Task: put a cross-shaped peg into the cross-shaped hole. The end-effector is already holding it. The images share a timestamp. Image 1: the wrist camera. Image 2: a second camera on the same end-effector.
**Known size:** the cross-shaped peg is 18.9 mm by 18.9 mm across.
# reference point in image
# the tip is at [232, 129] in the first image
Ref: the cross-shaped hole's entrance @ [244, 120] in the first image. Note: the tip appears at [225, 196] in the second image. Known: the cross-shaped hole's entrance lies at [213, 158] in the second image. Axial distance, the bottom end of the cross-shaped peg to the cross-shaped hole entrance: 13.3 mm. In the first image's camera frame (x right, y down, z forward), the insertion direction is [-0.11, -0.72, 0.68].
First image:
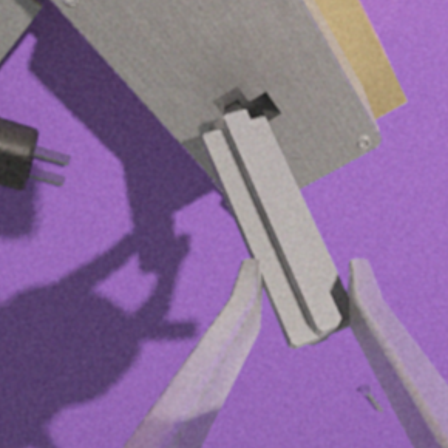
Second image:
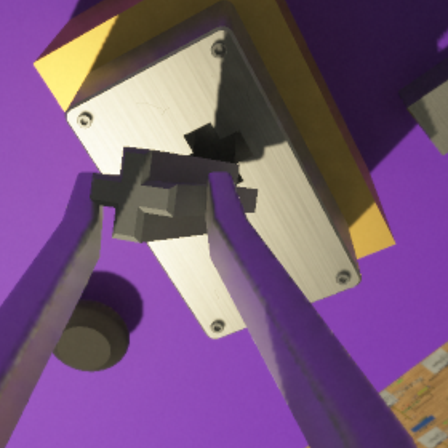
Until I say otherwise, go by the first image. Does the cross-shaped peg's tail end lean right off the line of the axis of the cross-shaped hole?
Yes
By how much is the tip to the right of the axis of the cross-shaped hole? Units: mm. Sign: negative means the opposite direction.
-3.9
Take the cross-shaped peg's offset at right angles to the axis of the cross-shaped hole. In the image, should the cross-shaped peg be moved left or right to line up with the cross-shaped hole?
Right
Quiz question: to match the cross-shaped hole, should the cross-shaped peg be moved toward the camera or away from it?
Away from it
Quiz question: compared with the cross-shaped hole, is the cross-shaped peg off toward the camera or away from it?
Toward it
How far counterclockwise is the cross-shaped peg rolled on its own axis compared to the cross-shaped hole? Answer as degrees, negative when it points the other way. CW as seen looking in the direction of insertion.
-31
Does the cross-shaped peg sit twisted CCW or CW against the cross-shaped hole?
It sits twisted 31° CW.
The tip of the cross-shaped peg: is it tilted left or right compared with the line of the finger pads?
Left
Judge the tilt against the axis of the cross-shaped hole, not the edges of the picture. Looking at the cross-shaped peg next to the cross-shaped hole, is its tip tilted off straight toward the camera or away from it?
Its tip is tilted off toward the camera.
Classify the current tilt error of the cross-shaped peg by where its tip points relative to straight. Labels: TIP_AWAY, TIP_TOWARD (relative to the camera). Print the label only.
TIP_TOWARD
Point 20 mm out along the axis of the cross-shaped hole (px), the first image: [248, 157]
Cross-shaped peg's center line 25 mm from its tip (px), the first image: [265, 203]
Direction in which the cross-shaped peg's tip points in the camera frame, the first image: [-0.39, -0.89, 0.24]
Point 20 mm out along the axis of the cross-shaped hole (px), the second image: [211, 189]
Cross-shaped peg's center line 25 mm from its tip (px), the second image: [196, 195]
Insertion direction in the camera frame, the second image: [0.11, -0.47, 0.88]
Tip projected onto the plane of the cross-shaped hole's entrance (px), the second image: [226, 175]
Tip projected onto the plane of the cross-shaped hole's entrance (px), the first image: [230, 105]
